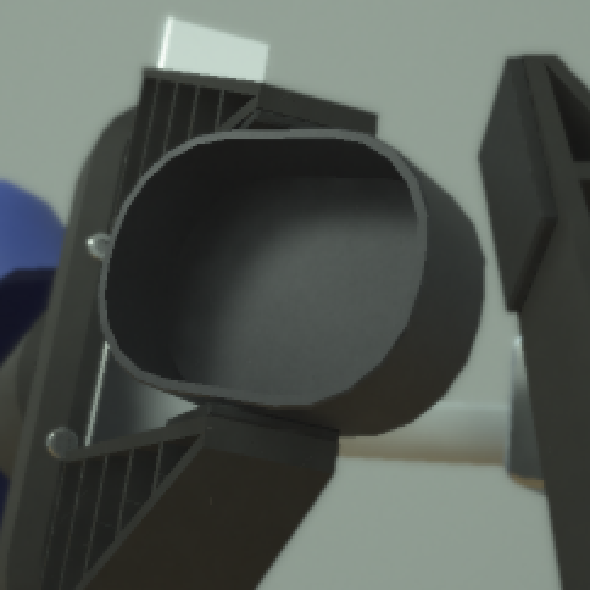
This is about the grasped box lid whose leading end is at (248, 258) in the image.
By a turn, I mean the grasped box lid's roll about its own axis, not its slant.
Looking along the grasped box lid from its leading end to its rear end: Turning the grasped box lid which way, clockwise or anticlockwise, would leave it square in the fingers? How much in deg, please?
Anticlockwise, 5°
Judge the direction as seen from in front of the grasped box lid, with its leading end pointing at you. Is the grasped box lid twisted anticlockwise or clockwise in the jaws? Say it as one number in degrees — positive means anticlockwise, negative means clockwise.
-5
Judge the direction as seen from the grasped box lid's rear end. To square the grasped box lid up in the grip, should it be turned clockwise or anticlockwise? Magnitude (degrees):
Clockwise, 5°
